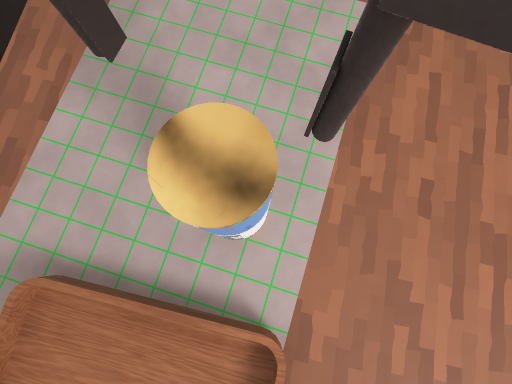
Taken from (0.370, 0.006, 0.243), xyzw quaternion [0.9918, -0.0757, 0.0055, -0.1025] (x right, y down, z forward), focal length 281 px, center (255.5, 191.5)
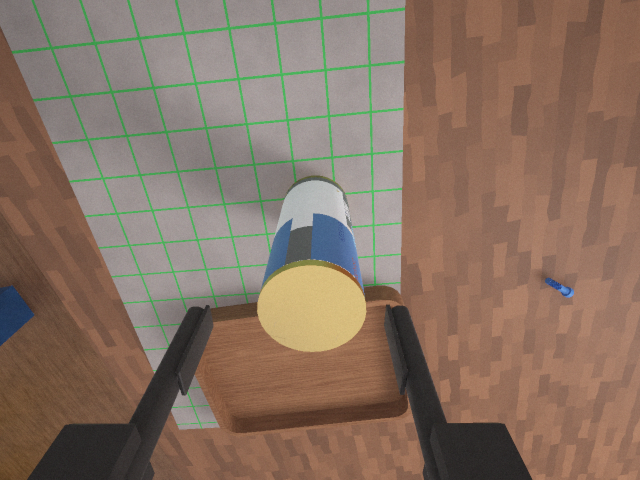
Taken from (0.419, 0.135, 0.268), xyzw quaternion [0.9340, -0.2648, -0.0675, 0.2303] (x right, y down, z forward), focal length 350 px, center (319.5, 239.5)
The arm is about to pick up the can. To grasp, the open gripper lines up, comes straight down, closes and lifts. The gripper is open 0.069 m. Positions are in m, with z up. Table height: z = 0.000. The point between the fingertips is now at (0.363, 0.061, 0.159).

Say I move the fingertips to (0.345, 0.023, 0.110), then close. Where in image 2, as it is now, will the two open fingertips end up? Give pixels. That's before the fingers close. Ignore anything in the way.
(253, 317) and (373, 317)

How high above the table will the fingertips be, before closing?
0.110 m

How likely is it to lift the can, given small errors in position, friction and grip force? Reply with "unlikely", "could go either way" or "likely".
unlikely

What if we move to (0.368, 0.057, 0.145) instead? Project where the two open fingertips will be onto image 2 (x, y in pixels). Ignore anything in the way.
(236, 296) and (395, 296)

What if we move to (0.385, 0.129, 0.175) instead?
(97, 152) and (356, 150)

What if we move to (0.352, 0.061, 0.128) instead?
(211, 284) and (354, 283)

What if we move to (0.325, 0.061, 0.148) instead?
(153, 335) and (305, 334)
